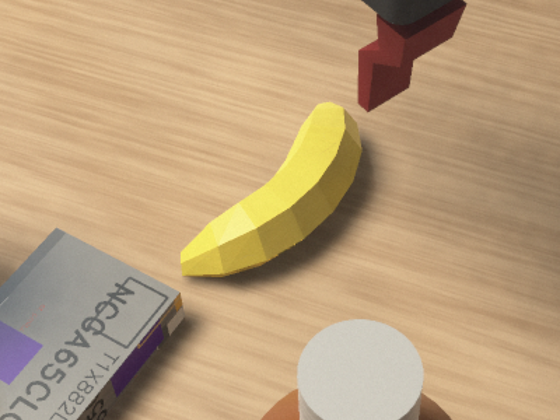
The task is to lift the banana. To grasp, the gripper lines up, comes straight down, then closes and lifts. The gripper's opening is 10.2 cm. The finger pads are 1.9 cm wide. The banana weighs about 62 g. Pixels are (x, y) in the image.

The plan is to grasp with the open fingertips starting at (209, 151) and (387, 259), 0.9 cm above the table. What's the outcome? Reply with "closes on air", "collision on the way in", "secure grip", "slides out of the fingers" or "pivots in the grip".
secure grip
